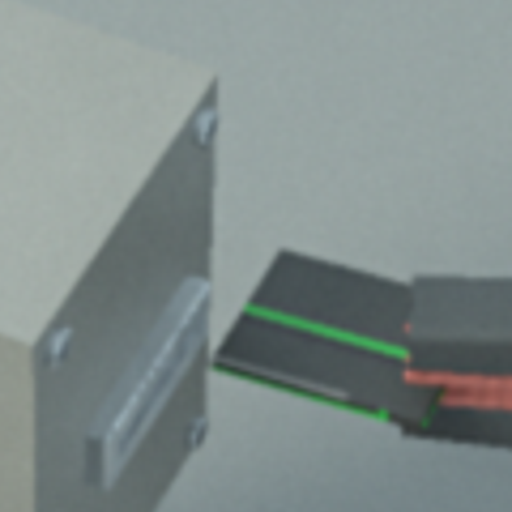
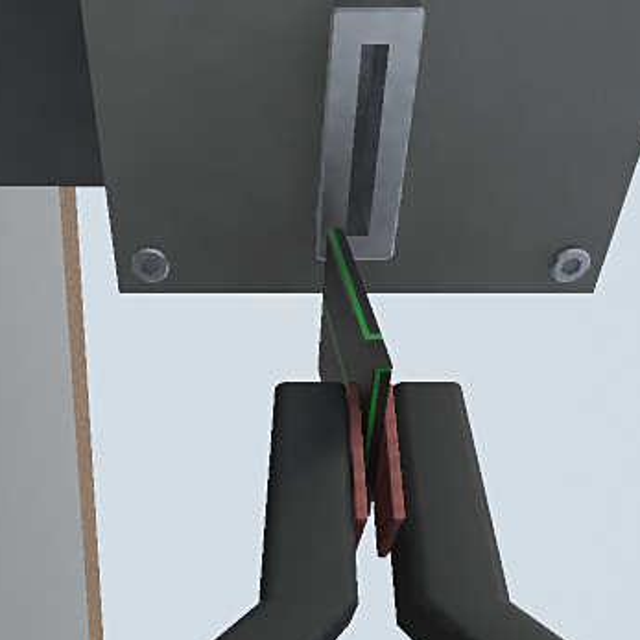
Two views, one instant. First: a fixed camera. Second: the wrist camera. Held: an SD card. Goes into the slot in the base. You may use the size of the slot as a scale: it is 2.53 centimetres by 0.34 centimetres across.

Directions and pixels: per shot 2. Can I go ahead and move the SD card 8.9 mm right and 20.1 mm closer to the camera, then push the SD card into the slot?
No. Swing the SD card's rear end 5 deg left, pivoting on its leading end. Then make that move, and guide it straight in.
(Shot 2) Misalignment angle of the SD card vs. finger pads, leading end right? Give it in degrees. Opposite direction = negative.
-5
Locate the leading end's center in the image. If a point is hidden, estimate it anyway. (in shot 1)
(245, 307)
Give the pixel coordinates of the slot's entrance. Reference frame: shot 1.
(160, 386)
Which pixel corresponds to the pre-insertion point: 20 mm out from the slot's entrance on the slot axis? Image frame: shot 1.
(291, 435)
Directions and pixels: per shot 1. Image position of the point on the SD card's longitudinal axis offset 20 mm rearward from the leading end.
(375, 345)
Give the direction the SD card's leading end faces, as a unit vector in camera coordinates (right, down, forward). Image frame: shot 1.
[-0.91, -0.26, 0.33]
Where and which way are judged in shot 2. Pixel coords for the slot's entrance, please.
(365, 148)
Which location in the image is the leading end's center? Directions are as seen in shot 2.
(329, 302)
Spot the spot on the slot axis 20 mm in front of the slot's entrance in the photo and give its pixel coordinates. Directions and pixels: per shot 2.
(384, 216)
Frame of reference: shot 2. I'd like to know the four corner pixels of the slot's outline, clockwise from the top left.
(361, 44), (389, 44), (368, 236), (345, 236)
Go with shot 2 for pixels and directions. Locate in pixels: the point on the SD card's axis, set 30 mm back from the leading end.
(368, 437)
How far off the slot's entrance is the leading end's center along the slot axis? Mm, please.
3.0 mm
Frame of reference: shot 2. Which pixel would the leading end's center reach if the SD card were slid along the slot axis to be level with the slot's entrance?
(327, 291)
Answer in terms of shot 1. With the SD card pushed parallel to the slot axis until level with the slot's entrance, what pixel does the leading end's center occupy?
(226, 300)
